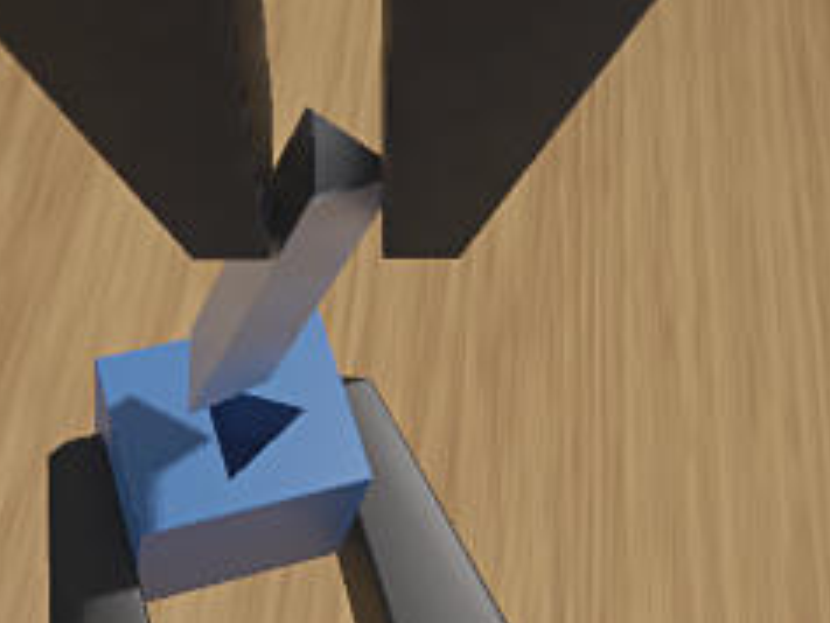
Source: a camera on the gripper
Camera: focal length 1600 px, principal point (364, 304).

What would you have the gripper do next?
Swing the held object's back end 10° left and 5° to the near side, pivoting on its tip. Roll it 17° counterclockwise, as seen from its back end. Move the held object 4 mm right. Then guide it straight in.

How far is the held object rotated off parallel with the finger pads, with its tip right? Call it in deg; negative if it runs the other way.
-19
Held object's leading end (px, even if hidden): (214, 376)
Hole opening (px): (245, 423)
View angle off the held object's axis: 29°
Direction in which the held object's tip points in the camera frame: [-0.32, 0.45, 0.83]
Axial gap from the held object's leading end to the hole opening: 11 mm
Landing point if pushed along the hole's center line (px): (208, 413)
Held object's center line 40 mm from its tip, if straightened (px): (242, 204)
